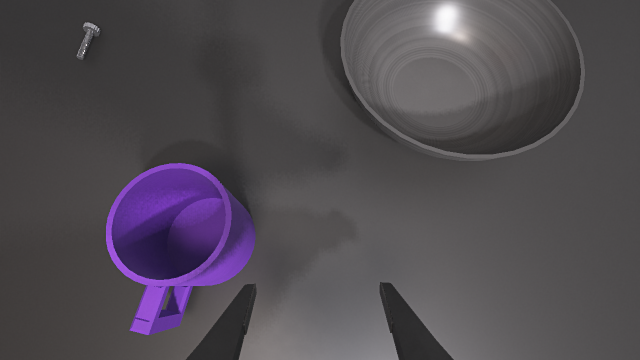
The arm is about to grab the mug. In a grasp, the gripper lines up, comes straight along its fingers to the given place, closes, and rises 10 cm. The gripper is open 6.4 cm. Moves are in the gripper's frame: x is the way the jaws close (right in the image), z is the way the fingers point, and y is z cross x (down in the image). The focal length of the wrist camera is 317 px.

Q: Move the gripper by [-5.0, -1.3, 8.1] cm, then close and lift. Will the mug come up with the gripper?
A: Yes.

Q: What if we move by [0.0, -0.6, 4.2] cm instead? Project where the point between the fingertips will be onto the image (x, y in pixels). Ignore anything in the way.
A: [317, 234]

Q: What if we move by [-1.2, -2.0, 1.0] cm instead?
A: [295, 244]

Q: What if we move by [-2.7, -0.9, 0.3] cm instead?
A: [265, 270]

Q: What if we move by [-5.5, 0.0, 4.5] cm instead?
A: [233, 240]
